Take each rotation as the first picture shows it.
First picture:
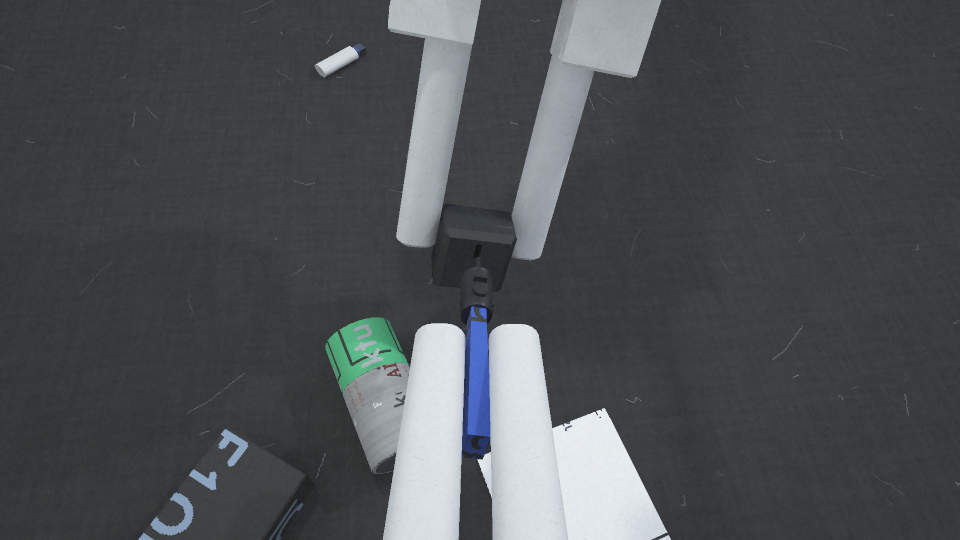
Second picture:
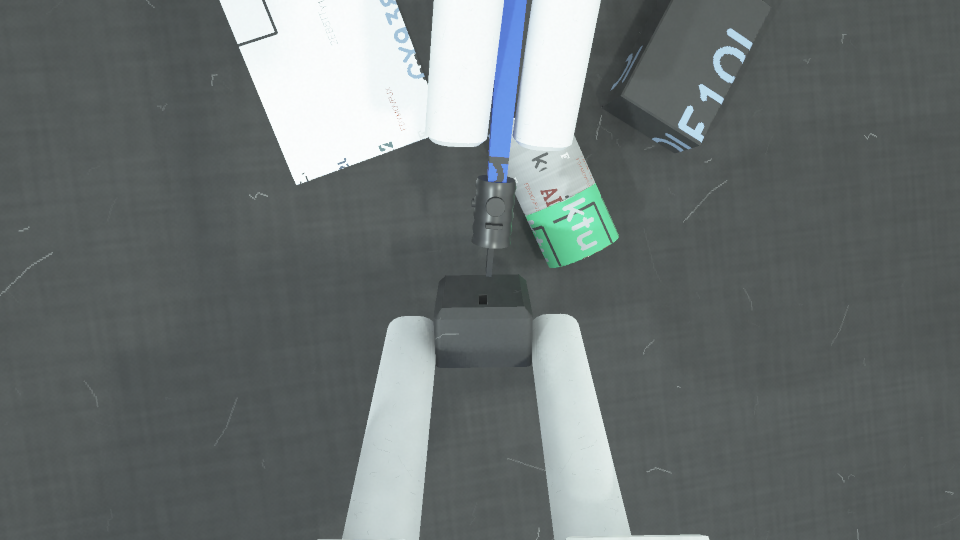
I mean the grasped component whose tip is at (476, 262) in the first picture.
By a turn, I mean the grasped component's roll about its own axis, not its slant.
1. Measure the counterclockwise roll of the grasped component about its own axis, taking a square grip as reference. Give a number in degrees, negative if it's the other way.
-11.6
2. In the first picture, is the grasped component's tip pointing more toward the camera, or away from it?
away
